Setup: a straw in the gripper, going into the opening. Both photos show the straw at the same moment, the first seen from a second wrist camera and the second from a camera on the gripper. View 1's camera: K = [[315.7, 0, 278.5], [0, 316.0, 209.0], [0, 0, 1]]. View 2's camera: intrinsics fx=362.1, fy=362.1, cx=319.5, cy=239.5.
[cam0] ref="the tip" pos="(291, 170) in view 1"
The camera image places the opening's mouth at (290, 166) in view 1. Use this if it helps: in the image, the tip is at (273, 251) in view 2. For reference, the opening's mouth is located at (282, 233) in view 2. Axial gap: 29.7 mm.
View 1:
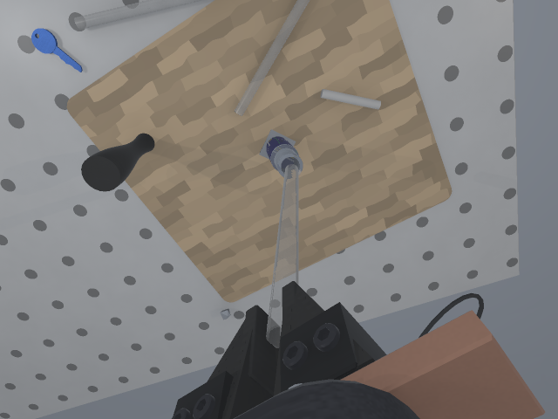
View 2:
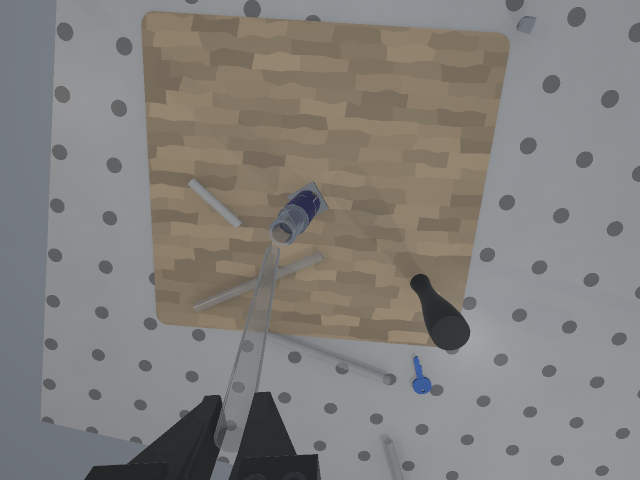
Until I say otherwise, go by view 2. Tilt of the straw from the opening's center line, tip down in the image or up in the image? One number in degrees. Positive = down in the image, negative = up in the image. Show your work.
Tip at (273, 251)
50 mm back along its center line: (266, 282)
If it were straight, that would be at (248, 282)
The difference has a component of 1.2 px up in the image
At about 1.66 px/mm, that's 1.2 / 1.66 = 0.7 mm
Its tail end leans asin(0.7 / 50) = 1° that way, so its tip points down in the image
So: +1

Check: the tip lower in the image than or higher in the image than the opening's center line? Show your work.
Tip at (273, 251), opening at (282, 233)
Gap along the axis ≈ 29.7 mm
Pushed straight in, it lands at (283, 238)
Its miss has a component of 5.3 px down in the image
Scale that way ≈ 1.26 px/mm
Offset = 5.3 / 1.26 = 4.2 mm
So: Lower

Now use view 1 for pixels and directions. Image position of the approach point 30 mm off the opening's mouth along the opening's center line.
(296, 174)

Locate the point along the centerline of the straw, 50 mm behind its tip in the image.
(290, 197)

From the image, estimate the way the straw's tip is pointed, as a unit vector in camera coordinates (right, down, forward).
[0.05, -0.44, 0.90]

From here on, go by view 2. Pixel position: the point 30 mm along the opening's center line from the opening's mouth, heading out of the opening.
(271, 246)

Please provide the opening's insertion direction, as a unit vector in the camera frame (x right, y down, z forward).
[0.15, -0.31, 0.94]

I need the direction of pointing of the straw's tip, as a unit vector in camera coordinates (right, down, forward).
[-0.05, -0.30, 0.95]

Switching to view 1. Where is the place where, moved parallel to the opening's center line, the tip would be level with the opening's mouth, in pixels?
(286, 162)

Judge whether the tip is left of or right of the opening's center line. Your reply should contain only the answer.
Left

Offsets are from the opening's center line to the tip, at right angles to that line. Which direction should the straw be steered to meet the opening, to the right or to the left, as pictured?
It should be steered to the right.
